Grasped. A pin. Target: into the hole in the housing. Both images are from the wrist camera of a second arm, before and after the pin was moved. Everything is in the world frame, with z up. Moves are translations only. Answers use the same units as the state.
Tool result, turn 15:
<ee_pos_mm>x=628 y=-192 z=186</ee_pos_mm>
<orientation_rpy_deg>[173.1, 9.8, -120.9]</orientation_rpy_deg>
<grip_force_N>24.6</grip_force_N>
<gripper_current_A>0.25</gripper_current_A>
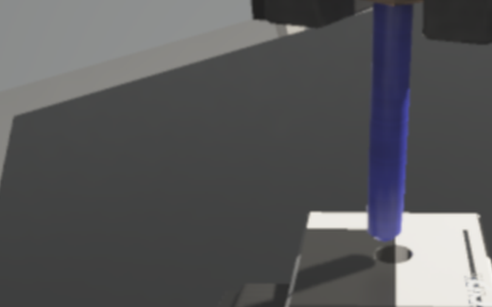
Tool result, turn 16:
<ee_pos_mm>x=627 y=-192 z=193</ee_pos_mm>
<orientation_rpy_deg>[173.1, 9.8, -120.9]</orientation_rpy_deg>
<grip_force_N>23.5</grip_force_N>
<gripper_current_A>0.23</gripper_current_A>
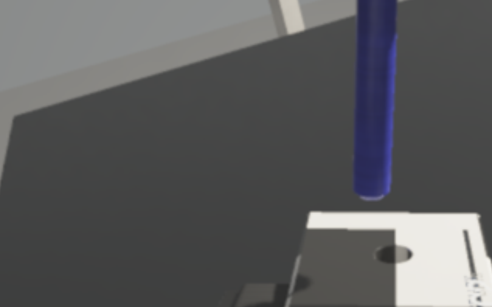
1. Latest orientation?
[173.1, 9.8, -120.9]

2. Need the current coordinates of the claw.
x=627 y=-192 z=193

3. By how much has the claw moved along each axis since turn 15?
x=-1 y=0 z=7
